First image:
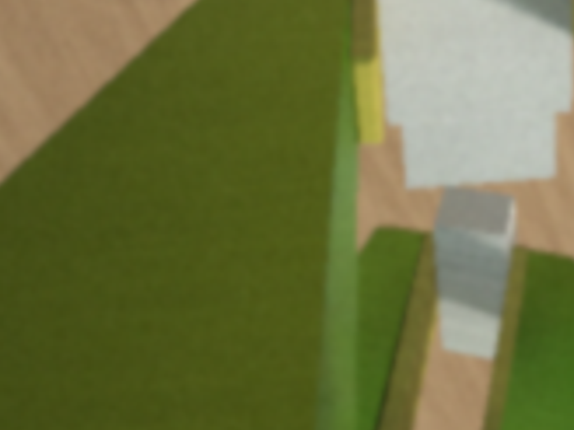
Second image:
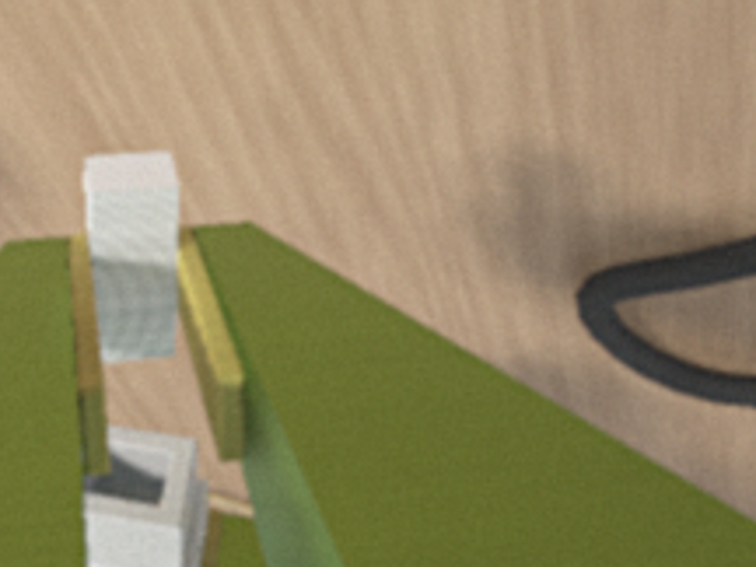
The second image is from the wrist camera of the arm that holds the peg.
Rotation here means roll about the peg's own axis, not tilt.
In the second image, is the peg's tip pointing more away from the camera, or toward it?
Away
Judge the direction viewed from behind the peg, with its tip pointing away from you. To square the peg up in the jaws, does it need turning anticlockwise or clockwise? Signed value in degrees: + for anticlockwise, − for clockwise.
0
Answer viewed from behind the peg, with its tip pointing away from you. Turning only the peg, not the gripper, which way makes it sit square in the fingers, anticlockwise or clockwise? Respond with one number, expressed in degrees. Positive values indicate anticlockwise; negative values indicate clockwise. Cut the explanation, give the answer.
0
